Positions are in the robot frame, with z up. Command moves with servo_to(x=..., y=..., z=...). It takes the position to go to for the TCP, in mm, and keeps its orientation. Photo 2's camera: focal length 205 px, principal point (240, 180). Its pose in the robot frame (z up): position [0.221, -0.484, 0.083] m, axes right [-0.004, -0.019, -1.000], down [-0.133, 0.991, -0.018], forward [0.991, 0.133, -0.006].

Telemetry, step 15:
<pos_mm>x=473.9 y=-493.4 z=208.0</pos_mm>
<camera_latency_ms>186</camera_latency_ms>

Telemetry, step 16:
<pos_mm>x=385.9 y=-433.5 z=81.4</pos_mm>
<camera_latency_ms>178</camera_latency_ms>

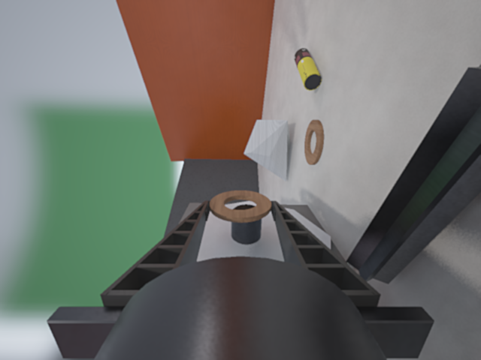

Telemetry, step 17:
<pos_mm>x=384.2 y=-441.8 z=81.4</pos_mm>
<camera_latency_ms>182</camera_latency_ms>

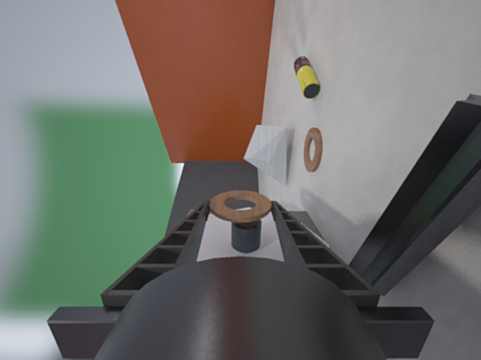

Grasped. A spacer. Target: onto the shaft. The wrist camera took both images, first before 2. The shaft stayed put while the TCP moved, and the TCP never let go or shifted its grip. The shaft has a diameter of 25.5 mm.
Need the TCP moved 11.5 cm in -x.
servo_to(x=269.2, y=-441.8, z=81.4)
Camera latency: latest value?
182 ms
